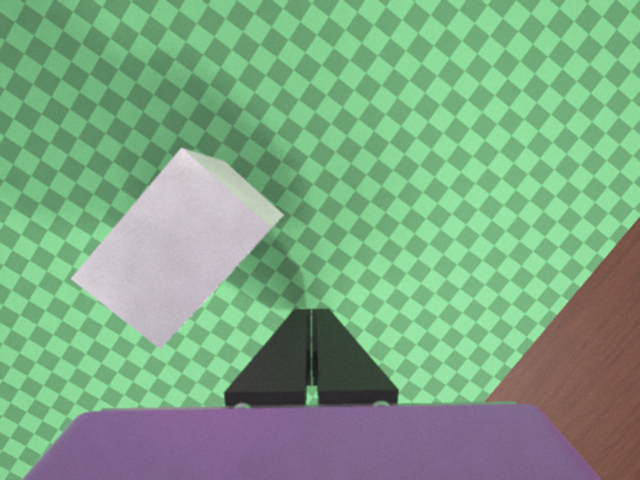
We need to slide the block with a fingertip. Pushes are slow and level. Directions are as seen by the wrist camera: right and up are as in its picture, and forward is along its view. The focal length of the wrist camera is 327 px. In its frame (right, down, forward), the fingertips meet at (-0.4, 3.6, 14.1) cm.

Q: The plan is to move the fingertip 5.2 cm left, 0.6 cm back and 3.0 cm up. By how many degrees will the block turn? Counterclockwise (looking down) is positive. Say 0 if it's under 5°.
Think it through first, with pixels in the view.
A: The push goes from (311, 323) to (184, 255).
In the view, it goes mostly left.
The center of mass is at (197, 240). Projected to the push's height, it's at (207, 236).
The push's line passes below the center of mass.
Pushing left, below the center of mass, turns it clockwise.
Answer: -48
